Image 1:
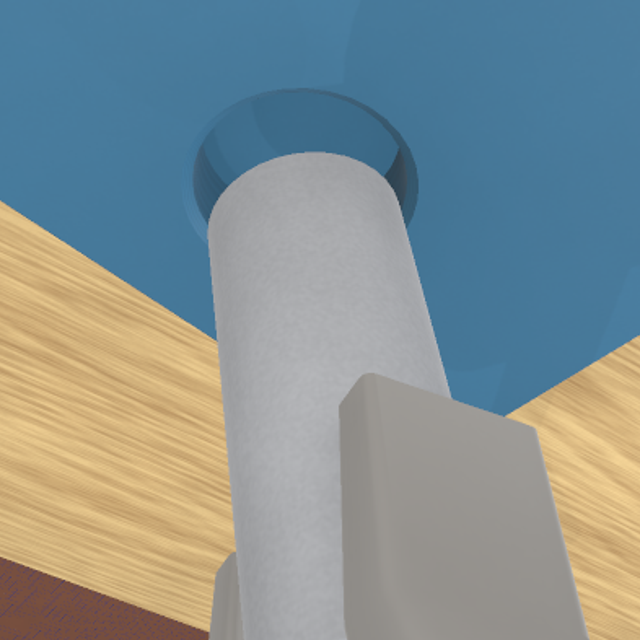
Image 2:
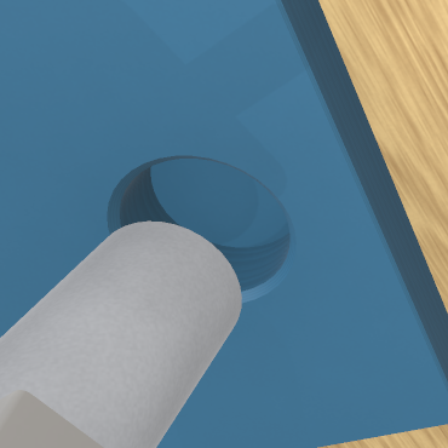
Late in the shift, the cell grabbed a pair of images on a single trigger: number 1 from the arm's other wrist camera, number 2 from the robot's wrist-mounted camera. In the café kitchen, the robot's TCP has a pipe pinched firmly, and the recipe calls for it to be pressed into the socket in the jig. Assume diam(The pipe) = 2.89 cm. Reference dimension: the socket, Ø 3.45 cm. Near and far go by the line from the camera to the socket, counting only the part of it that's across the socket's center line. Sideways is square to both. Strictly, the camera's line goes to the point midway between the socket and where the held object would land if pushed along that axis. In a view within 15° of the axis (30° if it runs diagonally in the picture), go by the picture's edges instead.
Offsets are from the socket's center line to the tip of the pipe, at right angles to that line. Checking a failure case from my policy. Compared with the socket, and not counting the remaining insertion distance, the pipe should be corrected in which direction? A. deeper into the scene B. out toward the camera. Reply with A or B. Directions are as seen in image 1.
A
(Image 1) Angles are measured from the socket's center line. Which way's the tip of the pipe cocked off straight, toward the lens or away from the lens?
Toward
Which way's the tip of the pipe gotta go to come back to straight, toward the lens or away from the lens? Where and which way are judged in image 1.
Away
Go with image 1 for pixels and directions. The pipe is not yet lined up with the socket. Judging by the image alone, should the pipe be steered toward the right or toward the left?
Toward the left
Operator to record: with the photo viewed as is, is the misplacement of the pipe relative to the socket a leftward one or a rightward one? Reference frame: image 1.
Rightward
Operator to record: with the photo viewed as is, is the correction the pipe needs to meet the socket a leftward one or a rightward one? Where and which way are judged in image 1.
Leftward
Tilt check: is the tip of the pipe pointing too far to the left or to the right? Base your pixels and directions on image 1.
left
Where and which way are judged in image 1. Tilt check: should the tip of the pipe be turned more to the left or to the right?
right
